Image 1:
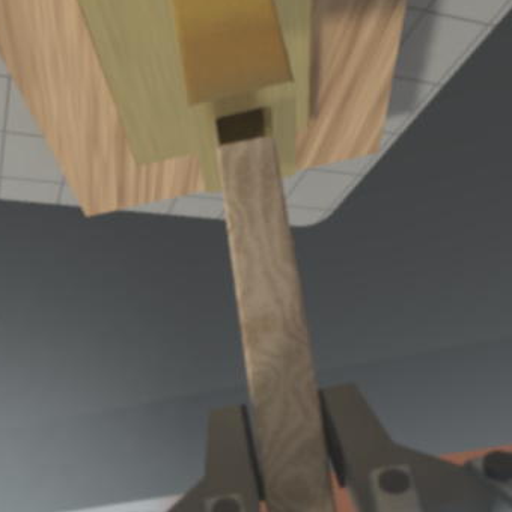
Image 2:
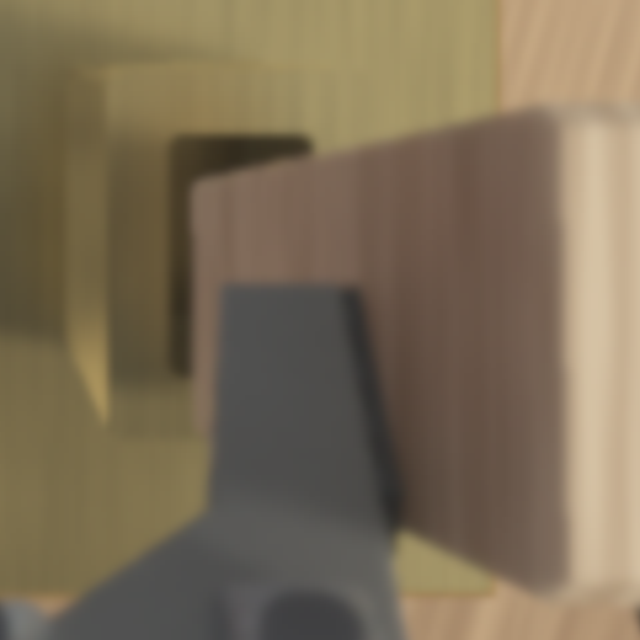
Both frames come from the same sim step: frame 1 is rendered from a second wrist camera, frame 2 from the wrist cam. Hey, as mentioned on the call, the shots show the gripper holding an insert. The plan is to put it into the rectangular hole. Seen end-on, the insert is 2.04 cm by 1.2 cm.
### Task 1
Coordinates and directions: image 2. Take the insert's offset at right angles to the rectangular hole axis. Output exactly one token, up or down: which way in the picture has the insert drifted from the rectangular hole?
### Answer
down
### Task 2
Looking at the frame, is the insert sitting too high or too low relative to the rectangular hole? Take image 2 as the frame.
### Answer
Too low
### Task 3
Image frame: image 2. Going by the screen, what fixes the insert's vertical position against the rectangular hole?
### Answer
Bring it higher
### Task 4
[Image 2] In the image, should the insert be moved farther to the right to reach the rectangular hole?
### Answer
No
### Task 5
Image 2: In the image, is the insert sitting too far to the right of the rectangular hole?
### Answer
Yes
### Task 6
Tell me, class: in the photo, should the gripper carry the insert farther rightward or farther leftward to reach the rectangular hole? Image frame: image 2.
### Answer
It should carry it farther leftward.
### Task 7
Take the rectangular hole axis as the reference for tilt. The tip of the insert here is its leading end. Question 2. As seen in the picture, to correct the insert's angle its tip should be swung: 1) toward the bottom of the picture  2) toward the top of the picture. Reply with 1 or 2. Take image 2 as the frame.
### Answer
2
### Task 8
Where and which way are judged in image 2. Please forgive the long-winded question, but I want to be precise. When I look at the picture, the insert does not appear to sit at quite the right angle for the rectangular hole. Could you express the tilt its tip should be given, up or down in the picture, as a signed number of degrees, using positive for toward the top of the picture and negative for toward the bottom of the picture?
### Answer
+5.8°
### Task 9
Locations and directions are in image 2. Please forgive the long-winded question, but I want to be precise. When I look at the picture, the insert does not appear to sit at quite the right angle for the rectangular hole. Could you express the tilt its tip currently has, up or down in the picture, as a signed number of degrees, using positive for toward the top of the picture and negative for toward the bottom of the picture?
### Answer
-5.8°
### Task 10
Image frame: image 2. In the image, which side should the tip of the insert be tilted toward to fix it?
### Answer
Right
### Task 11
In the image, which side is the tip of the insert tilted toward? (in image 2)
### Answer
Left
